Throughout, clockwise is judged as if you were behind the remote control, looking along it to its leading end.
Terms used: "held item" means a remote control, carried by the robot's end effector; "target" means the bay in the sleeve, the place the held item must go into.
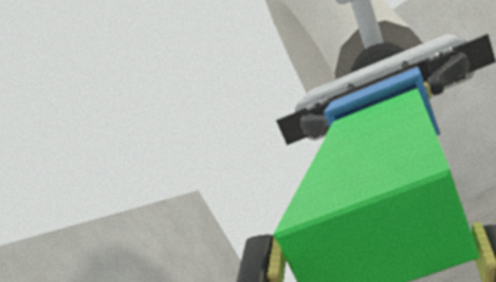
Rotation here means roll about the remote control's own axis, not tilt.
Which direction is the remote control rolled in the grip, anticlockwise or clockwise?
anticlockwise
